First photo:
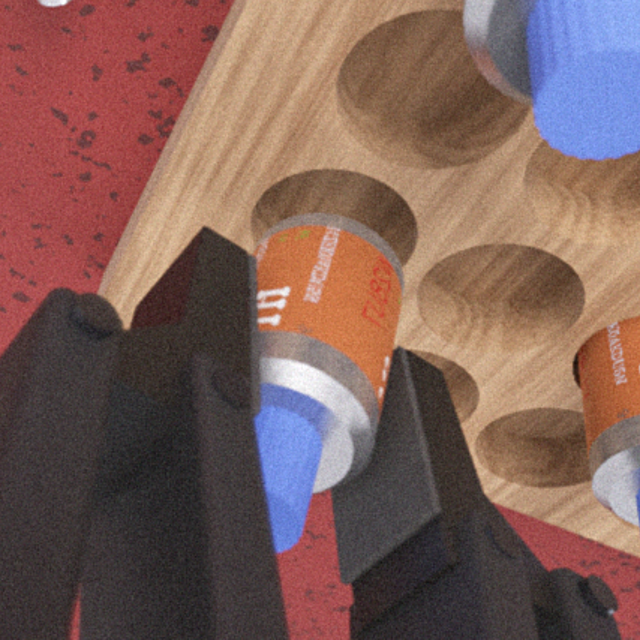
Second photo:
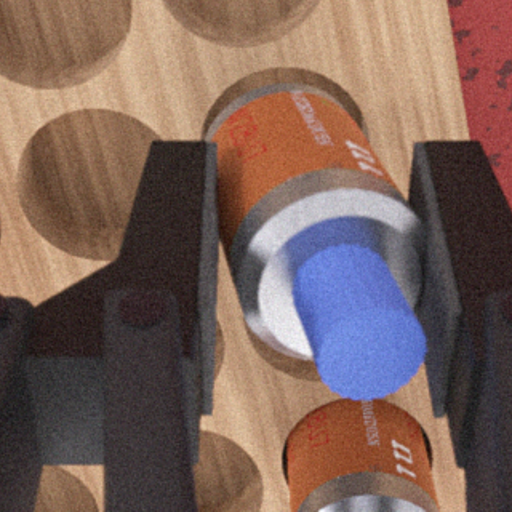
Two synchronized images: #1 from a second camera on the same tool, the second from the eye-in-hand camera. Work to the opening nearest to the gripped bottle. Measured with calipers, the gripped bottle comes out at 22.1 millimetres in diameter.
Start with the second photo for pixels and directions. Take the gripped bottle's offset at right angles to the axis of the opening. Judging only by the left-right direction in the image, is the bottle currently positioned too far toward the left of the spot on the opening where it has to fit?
Yes
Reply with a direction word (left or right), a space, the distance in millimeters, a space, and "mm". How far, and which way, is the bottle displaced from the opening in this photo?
left 1.0 mm
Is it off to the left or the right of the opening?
left
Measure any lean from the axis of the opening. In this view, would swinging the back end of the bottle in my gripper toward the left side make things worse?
No
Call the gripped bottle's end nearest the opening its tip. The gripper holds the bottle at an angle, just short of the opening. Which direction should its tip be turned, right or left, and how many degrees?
Right, 10 degrees
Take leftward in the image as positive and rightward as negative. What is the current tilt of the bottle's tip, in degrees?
10°
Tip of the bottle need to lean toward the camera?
No
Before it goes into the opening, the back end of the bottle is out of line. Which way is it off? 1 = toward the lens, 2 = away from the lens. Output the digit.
2
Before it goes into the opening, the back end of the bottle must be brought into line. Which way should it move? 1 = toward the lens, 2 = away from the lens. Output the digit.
1
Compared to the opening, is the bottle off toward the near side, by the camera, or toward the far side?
Toward the near side, 1.8 mm.
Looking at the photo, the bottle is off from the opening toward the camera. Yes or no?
Yes
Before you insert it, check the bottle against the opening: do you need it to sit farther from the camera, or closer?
Farther
